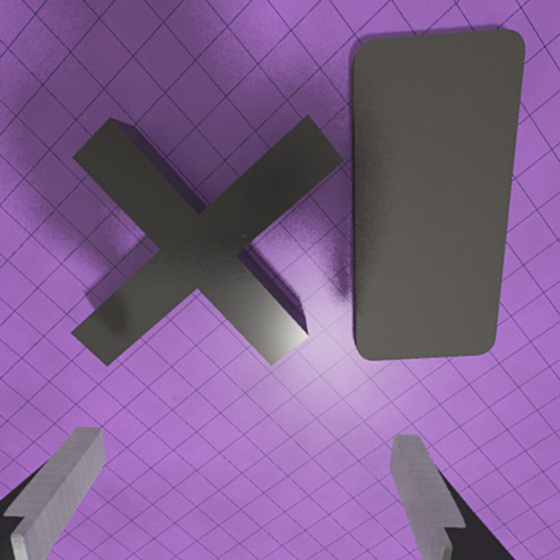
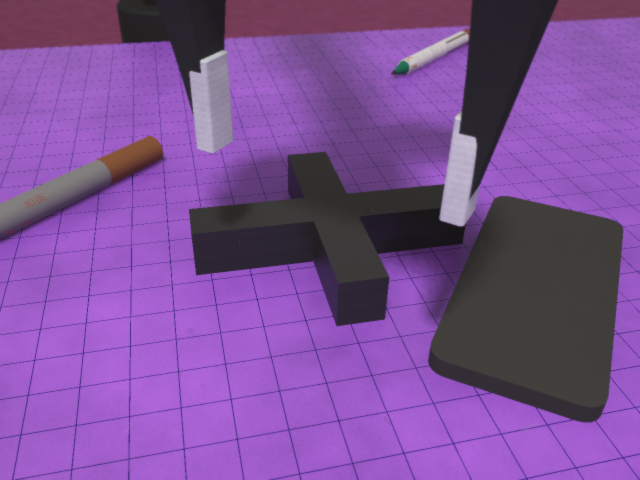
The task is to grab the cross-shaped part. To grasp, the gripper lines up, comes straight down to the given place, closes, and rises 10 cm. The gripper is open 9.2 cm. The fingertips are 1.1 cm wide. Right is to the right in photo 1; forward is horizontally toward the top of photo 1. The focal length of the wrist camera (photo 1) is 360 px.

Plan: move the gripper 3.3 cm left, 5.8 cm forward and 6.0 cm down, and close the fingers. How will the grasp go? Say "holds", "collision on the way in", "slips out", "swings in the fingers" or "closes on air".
holds
